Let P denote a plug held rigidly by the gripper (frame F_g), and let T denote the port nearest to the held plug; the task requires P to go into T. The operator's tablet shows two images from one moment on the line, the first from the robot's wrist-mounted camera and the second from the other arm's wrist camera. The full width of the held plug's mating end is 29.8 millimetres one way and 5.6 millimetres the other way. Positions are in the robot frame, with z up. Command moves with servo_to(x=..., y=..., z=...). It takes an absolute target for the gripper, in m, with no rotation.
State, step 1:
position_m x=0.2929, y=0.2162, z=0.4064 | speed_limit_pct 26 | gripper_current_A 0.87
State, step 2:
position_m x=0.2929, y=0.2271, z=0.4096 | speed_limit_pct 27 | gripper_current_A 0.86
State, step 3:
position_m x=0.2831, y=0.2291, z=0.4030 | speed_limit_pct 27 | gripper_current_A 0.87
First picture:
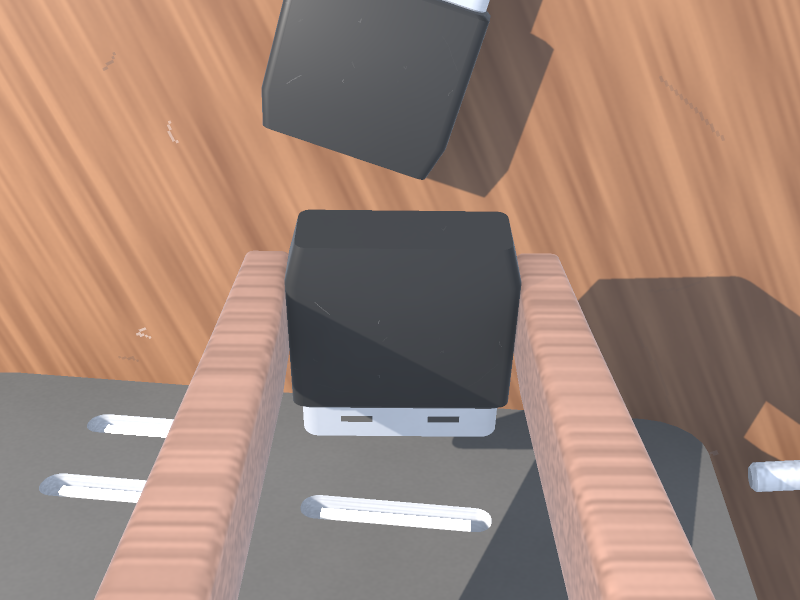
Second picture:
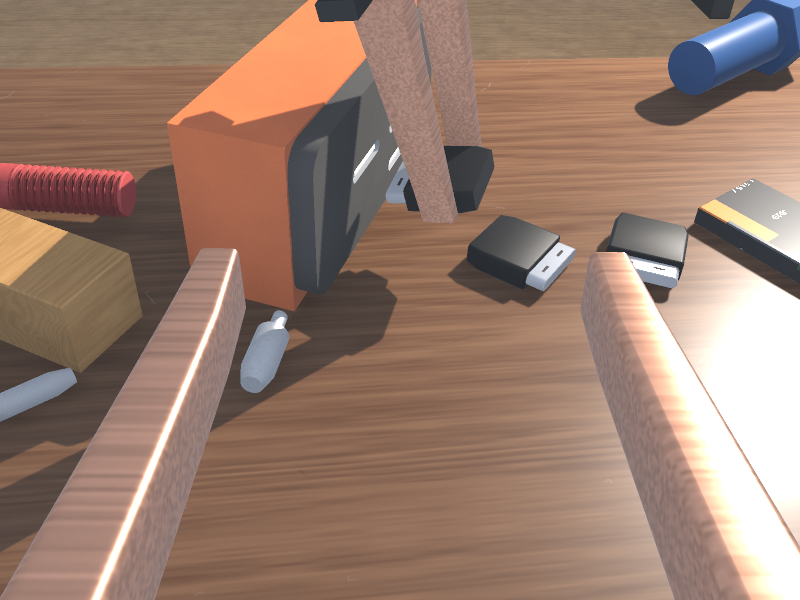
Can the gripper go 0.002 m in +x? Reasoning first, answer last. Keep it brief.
Now at x=0.2831, y=0.2291, z=0.4030
Move by x=0.0020, y=0.0000, z=0.0000
x: 0.2831 + 0.0020 = 0.2851
y: 0.2291 + 0.0000 = 0.2291
z: 0.4030 + 0.0000 = 0.4030
=> servo_to(x=0.2851, y=0.2291, z=0.4030)
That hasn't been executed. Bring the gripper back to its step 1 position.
servo_to(x=0.2929, y=0.2162, z=0.4064)
